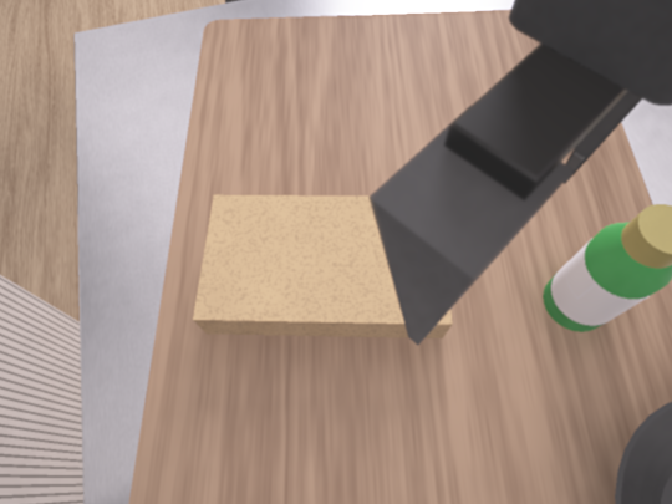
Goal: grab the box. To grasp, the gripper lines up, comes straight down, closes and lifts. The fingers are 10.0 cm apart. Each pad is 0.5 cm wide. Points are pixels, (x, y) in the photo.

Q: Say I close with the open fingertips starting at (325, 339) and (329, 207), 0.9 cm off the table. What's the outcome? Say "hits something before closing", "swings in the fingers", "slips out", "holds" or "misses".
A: holds
